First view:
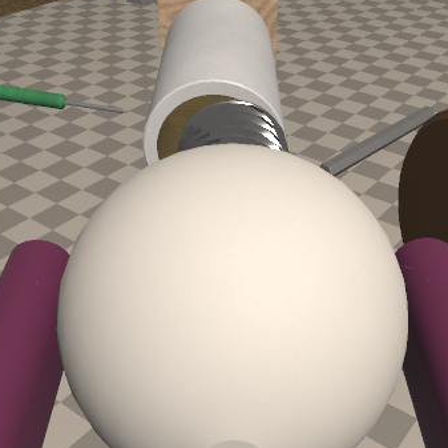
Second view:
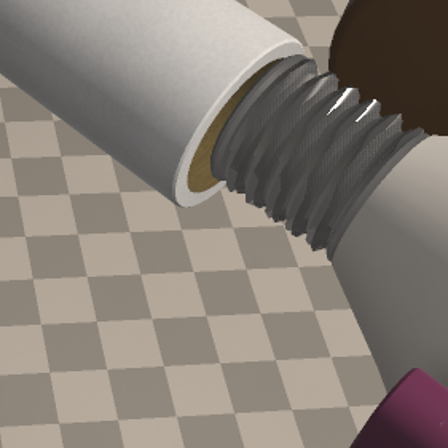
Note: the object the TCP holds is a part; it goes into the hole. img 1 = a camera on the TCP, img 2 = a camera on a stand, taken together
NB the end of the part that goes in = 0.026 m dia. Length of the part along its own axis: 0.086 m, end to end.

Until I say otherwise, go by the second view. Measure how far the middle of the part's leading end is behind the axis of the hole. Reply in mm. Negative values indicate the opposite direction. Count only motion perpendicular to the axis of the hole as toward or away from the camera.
2.8
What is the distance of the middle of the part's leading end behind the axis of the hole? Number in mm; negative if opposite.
2.8
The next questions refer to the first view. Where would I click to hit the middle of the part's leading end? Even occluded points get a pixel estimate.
(232, 148)
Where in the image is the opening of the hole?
(214, 149)
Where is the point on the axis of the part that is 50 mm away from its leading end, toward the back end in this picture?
(233, 283)
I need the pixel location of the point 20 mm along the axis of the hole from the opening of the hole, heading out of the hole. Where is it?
(212, 193)
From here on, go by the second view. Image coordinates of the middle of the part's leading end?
(255, 115)
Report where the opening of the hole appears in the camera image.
(240, 127)
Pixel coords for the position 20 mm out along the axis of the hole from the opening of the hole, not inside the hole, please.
(337, 194)
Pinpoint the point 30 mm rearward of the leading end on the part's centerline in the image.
(405, 217)
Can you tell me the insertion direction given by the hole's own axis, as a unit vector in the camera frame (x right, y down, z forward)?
[-0.68, -0.59, 0.43]
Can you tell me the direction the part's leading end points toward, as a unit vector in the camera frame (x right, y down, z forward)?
[-0.68, -0.59, 0.43]
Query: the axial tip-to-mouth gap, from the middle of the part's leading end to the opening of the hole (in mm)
0.1 mm
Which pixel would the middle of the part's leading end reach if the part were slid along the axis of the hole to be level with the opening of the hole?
(255, 115)
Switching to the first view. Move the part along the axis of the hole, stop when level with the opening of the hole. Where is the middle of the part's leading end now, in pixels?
(232, 148)
